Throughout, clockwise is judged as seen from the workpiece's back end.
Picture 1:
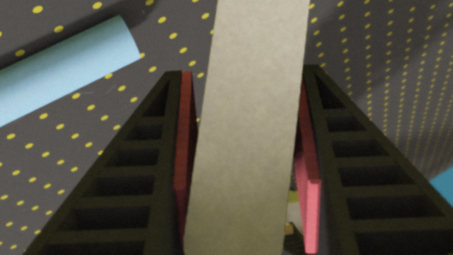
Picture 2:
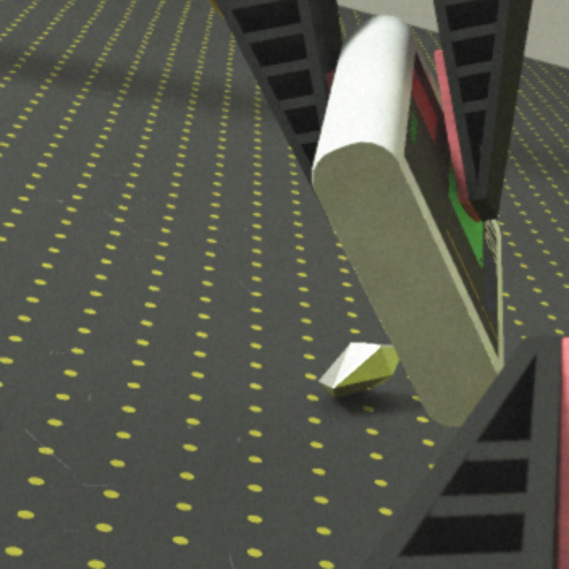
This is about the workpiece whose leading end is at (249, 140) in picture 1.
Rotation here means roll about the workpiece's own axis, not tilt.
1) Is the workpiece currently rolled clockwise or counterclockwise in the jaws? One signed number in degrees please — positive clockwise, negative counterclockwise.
10

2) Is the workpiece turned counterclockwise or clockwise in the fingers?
clockwise

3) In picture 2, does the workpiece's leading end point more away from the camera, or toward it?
toward
